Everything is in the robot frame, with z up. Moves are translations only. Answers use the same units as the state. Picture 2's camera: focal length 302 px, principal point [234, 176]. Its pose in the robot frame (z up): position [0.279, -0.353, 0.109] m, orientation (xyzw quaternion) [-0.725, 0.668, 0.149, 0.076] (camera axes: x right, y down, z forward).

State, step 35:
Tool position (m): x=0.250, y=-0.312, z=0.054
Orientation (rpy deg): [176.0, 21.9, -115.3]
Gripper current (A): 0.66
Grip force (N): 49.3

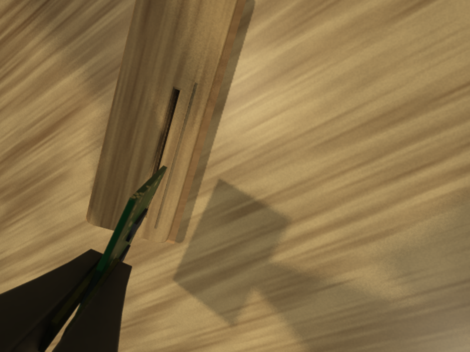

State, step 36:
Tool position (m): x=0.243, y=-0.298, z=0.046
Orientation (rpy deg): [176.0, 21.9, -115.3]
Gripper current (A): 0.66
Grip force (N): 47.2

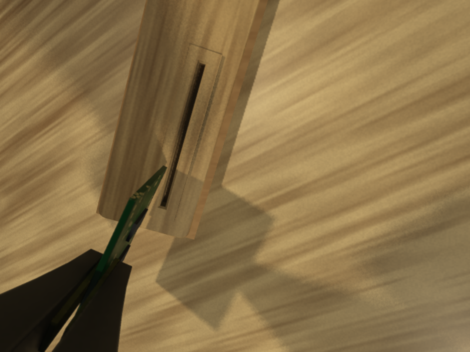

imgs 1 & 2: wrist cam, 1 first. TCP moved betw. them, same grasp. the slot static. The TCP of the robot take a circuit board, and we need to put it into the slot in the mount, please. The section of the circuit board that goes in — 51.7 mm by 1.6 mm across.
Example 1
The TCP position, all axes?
x=0.243, y=-0.298, z=0.046
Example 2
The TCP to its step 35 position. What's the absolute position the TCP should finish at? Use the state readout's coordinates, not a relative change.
x=0.250, y=-0.312, z=0.054
